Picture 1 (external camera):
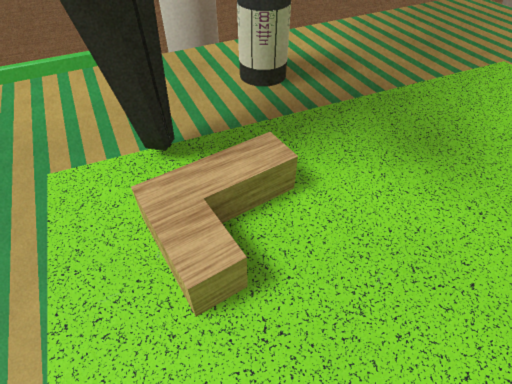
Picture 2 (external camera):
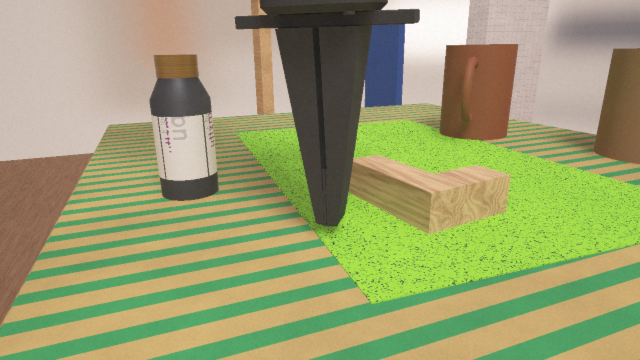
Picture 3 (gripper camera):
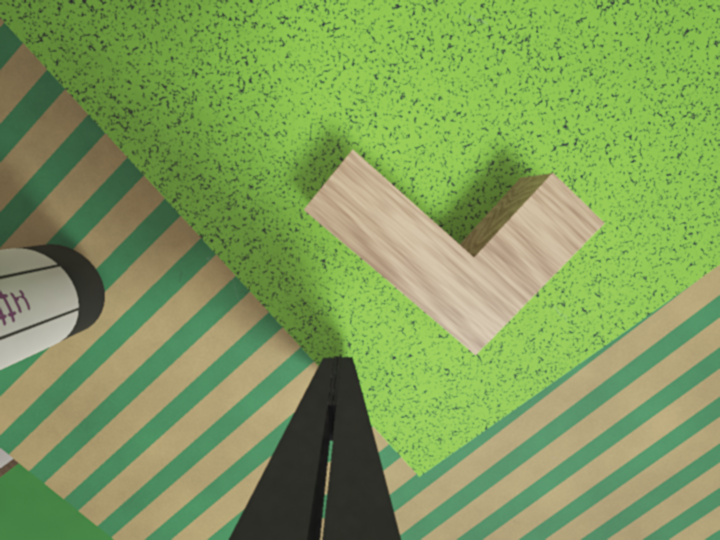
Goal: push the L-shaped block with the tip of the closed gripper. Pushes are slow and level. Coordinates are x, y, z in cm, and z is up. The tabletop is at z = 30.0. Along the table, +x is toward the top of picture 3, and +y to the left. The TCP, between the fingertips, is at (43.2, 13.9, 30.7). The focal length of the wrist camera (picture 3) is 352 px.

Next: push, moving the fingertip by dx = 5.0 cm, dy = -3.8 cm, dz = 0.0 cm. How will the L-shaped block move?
It slides along with almost no turn.

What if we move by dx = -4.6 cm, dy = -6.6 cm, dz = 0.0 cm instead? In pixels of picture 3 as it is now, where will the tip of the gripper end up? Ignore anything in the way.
(483, 462)
